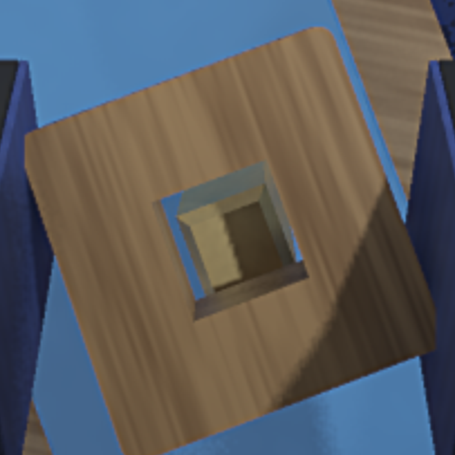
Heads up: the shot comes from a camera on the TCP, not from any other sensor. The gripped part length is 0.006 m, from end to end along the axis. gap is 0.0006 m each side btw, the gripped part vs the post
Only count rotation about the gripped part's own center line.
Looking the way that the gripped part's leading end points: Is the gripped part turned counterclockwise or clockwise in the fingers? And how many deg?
20° counterclockwise
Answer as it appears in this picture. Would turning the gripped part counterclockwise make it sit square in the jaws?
No
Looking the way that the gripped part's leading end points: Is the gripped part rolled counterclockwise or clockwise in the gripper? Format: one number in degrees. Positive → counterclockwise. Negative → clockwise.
20
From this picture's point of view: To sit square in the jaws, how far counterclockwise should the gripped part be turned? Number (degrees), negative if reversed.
-20
